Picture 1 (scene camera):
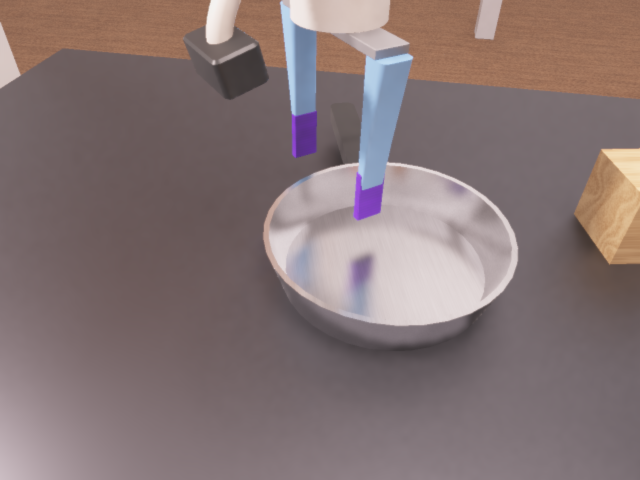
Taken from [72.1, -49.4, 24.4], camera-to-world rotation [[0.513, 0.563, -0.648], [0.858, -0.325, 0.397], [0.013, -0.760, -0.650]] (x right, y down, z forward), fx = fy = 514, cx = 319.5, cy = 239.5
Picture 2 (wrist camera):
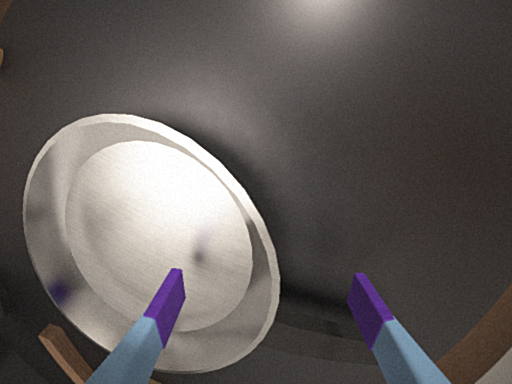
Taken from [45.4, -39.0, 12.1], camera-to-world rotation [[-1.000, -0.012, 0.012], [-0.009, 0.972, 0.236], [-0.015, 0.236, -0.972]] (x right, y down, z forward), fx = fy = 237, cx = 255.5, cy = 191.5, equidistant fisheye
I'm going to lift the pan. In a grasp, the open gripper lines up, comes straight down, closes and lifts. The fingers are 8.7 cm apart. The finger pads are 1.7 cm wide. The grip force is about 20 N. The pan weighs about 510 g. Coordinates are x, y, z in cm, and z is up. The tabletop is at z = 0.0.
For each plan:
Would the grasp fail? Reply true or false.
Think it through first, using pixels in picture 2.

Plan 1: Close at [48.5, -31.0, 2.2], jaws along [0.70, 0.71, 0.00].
Open fingertips: [158, 324] and [257, 242]
Their height above the table: 2.2 cm
Way in: a finger hits the pan at [273, 267].
Answer: true
